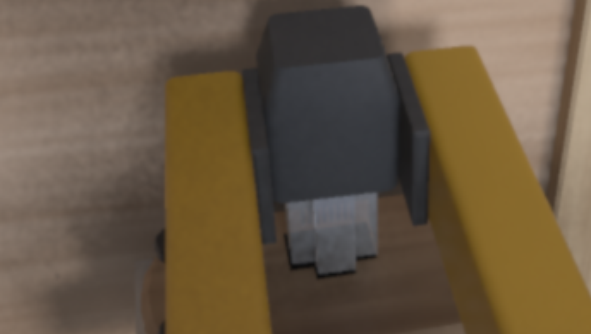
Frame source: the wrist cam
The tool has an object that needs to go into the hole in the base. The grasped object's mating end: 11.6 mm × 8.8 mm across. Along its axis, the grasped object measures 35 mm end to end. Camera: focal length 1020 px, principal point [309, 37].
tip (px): [331, 241]
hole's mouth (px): [329, 245]
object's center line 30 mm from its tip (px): [325, 70]
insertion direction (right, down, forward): [0.04, 0.82, 0.57]
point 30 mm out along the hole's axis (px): [321, 72]
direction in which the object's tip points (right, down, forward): [0.04, 0.80, 0.60]
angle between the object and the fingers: 87 deg
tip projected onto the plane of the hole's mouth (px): [331, 248]
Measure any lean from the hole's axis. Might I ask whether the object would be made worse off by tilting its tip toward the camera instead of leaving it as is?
No
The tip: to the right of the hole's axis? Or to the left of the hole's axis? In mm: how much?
0 mm
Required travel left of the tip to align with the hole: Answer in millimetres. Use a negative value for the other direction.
0
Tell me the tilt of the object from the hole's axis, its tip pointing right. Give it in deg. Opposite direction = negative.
0
